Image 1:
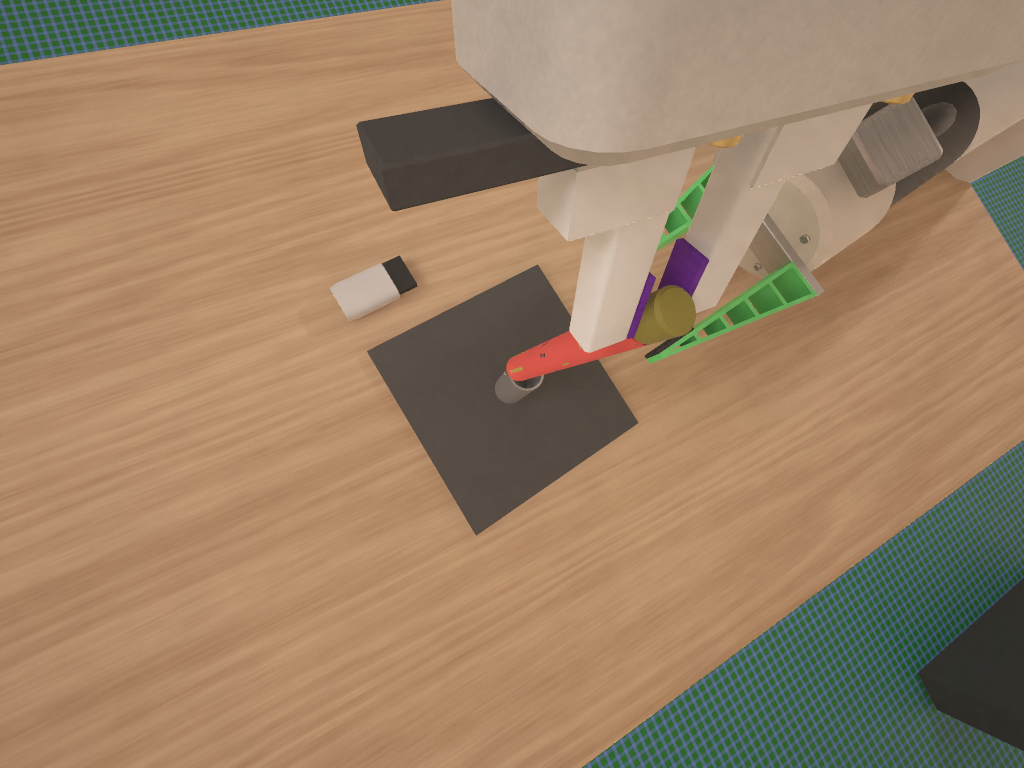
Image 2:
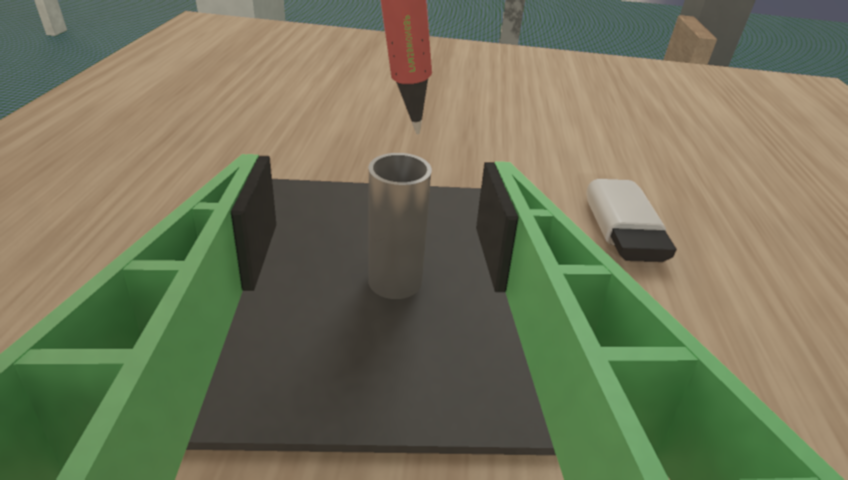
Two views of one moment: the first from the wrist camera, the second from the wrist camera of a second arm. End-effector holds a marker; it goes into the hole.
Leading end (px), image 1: [505, 373]
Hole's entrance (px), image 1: [526, 373]
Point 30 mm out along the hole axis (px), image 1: [541, 360]
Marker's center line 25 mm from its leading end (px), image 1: [521, 367]
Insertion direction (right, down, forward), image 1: [-0.20, 0.19, 0.96]
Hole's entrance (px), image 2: [400, 168]
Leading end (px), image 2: [418, 133]
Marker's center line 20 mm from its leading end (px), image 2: [411, 77]
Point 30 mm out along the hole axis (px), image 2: [404, 77]
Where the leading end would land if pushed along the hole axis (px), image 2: [416, 150]
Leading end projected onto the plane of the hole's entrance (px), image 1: [502, 375]
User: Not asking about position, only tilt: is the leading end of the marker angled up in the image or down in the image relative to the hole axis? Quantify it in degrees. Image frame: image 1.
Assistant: 5° up
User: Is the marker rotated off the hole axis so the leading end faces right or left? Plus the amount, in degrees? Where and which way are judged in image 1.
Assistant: 8° left
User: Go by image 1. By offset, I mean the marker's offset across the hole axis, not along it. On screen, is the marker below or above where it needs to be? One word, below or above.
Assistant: below
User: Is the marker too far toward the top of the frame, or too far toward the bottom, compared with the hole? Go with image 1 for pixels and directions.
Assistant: Too far toward the bottom
